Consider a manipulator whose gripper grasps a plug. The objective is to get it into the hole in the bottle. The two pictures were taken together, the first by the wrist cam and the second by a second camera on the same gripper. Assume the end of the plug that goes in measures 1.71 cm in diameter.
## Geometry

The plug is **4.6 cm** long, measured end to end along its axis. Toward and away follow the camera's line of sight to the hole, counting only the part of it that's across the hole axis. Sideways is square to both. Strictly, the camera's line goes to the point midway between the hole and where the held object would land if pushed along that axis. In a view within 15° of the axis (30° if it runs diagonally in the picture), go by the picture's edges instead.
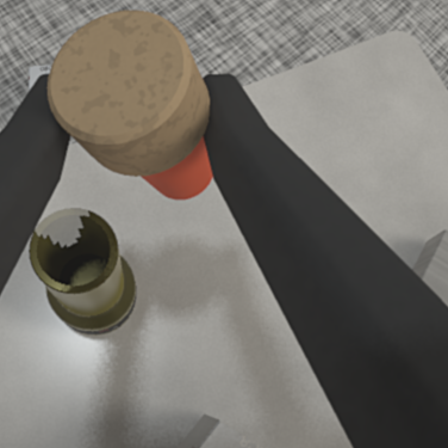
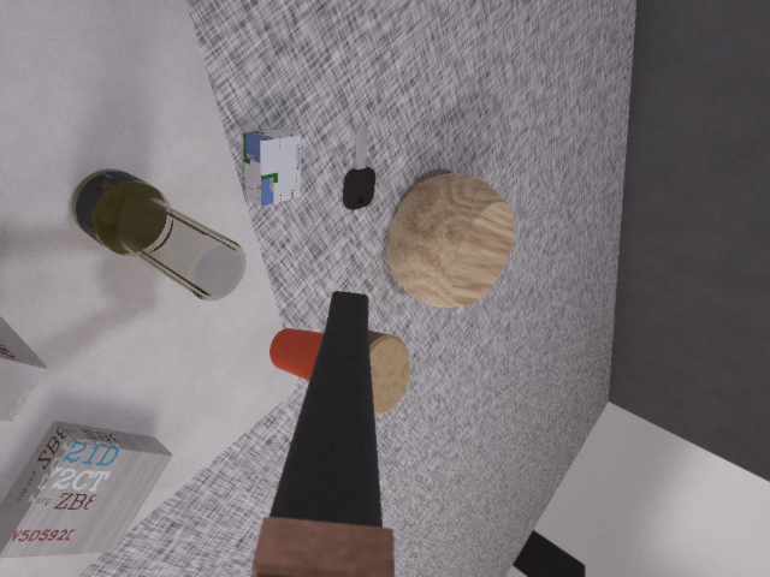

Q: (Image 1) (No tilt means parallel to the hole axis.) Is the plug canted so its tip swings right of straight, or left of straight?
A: Right
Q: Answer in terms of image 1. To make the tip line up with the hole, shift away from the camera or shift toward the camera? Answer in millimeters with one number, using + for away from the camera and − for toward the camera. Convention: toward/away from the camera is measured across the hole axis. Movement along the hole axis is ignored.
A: -12
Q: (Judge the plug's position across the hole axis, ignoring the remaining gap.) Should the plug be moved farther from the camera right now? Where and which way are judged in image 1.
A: No
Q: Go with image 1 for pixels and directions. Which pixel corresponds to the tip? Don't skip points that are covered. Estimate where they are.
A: (182, 168)
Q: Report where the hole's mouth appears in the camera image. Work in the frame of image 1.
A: (73, 249)
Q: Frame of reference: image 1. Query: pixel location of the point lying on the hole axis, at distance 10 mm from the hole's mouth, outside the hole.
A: (68, 240)
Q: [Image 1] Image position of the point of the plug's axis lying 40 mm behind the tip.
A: (127, 88)
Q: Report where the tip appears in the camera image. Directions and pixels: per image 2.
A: (286, 348)
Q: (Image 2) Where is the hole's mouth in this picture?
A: (218, 270)
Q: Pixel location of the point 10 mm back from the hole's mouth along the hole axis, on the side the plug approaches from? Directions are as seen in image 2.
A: (237, 281)
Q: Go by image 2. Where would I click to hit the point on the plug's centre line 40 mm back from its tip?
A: (371, 371)
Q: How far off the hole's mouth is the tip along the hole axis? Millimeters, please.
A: 20 mm
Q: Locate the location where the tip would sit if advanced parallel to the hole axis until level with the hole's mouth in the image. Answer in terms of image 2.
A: (251, 325)
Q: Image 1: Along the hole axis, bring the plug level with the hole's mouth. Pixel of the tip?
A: (177, 196)
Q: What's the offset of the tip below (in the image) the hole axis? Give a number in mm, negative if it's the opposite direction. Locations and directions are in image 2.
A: +10
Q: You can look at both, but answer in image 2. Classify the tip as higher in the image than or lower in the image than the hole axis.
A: lower
